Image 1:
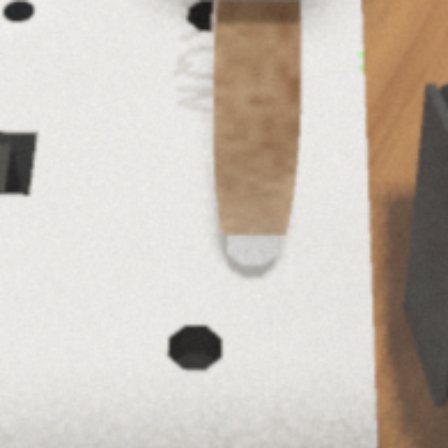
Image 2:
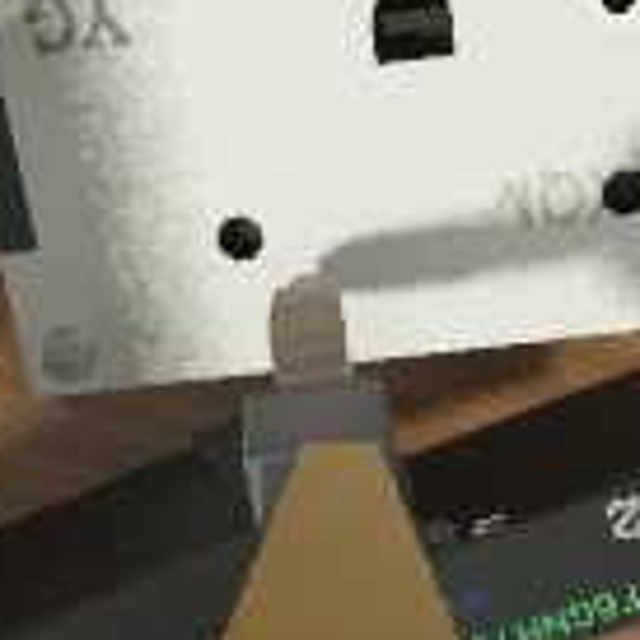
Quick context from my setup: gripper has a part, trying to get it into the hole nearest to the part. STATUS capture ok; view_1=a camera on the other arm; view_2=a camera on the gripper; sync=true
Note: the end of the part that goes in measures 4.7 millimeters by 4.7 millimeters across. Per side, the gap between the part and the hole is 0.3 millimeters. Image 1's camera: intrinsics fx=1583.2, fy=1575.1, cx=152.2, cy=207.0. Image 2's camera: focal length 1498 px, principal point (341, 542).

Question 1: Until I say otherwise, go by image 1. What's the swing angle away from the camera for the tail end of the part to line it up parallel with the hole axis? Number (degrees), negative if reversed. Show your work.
Tip at (253, 247)
20 mm back along its center line: (255, 96)
If it were straight, that would be at (258, 106)
The difference has a component of 10.3 px away from the camera
At about 8.85 px/mm, that's 10.3 / 8.85 = 1.2 mm
Its tail end leans asin(1.2 / 20) = 3° that way, so its tip points towards the camera
Answer: -3
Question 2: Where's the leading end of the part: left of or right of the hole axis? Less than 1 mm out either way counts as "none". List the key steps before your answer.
Tip at (253, 247), hole at (195, 347)
Gap along the axis ≈ 6.5 mm
Pushed straight in, it lands at (251, 286)
Its miss has a component of 55.3 px right
Scale that way ≈ 10.44 px/mm
Offset = 55.3 / 10.44 = 5.3 mm
Answer: Right
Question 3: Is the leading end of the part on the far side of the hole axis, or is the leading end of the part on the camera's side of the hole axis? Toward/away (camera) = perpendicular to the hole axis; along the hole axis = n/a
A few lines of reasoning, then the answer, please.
Image 1: tip at (253, 247), hole at (195, 347)
Image 2: tip at (306, 293), hole at (240, 238)
Let g be the gap along the axis, d the offset away from image 1's camera, and s the offset to the right in image 1
s ≈ 5.3 mm
In image 1 it looks 9.4 mm out along the axis: 0.54 g + 0.84 d - 0.03 s = 9.4
In image 2 it looks 8.6 mm across the axis (right is positive): 0.93 d + 0.37 s = 8.6
Solving: g = 6.6 mm, d = 7.1 mm
Answer: Far side
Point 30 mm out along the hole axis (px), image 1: (193, 143)
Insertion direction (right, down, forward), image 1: [0.03, 0.61, 0.79]
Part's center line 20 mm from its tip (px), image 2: (312, 355)
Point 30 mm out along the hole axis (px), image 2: (219, 332)
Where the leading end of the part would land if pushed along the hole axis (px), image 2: (308, 274)
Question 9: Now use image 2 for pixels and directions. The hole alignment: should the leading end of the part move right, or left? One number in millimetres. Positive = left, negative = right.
8.4
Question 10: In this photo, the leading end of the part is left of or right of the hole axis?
Right
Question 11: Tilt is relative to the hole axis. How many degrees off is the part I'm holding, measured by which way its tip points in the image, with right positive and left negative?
-3°
